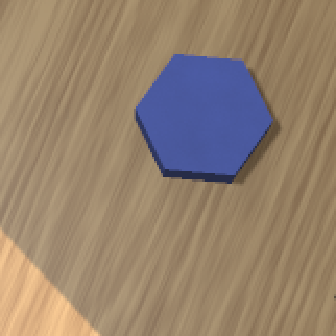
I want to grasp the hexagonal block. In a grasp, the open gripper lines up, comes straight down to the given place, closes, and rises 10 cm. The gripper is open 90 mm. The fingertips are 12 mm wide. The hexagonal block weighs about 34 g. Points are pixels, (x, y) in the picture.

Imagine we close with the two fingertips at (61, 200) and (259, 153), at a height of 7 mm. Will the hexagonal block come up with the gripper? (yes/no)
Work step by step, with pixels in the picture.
Way in: a finger hits the hexagonal block at (265, 131).
Answer: no
